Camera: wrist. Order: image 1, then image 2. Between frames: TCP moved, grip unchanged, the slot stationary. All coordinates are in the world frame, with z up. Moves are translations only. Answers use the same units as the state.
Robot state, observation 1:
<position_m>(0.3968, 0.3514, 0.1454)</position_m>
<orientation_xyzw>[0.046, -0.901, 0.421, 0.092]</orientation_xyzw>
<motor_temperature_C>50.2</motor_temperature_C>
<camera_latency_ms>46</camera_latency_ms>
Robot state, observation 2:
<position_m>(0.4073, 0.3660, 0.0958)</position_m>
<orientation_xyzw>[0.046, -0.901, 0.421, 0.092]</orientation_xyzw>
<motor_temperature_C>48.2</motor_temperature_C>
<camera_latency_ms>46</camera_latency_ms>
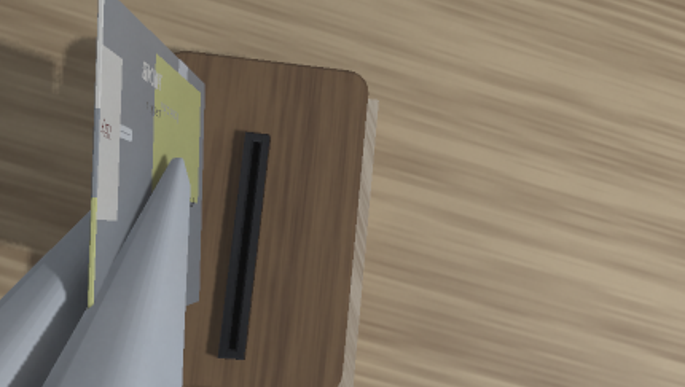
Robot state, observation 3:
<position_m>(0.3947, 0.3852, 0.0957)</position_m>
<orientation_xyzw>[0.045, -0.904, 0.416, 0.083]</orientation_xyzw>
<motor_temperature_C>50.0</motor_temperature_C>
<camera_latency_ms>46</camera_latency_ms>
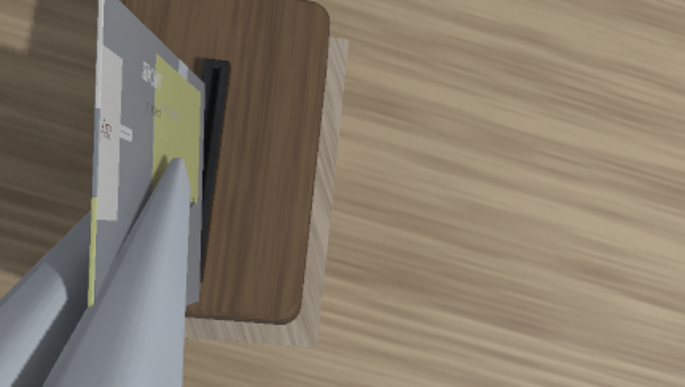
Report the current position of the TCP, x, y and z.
(0.3947, 0.3852, 0.0957)
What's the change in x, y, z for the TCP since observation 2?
(-0.0126, 0.0192, -0.0001)
